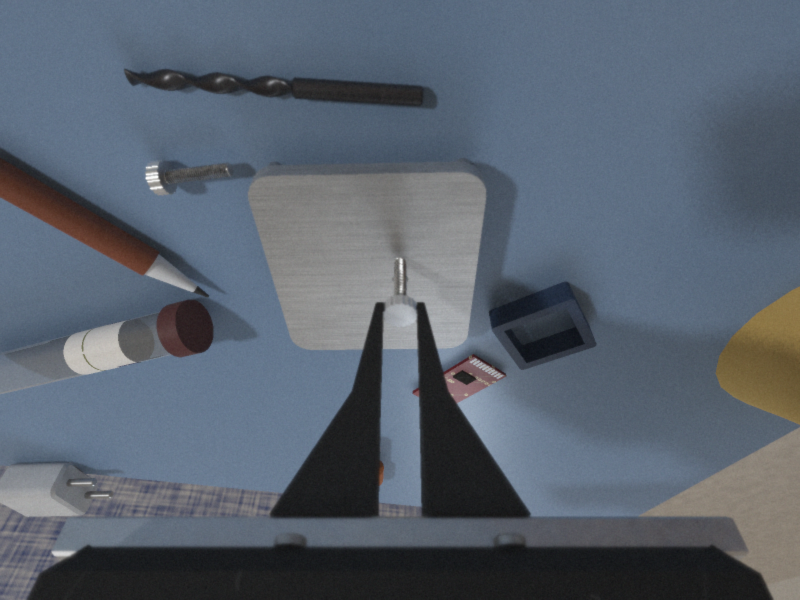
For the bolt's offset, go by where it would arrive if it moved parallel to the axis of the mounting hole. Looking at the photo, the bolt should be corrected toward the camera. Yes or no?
No
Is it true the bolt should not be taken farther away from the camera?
No
